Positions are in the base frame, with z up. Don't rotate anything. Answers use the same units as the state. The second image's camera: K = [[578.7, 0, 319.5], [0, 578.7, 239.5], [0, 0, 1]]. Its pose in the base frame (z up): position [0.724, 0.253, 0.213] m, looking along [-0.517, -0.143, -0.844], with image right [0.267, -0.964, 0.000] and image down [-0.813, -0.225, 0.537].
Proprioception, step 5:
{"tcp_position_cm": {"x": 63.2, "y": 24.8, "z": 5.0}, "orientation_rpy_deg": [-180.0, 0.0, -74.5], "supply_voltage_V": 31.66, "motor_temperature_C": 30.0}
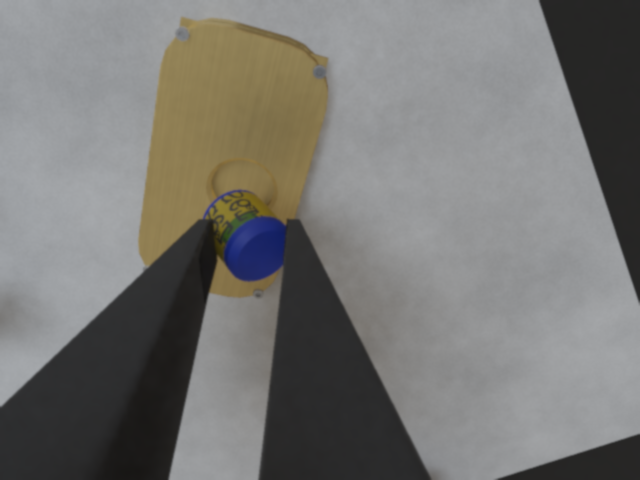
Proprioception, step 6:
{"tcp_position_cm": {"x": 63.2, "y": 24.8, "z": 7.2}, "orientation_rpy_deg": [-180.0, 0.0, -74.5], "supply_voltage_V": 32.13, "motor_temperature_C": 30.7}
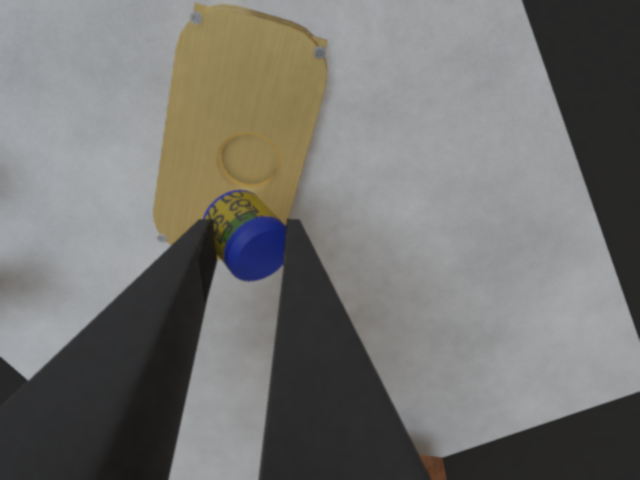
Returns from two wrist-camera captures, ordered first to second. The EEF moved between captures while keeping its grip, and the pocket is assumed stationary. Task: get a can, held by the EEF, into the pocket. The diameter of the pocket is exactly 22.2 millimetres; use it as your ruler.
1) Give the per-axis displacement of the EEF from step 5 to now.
{"x": 0.0, "y": 0.0, "z": 2.2}

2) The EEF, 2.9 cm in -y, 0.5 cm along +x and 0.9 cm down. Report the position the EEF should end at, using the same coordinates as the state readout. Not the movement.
{"x": 63.7, "y": 21.9, "z": 6.3}
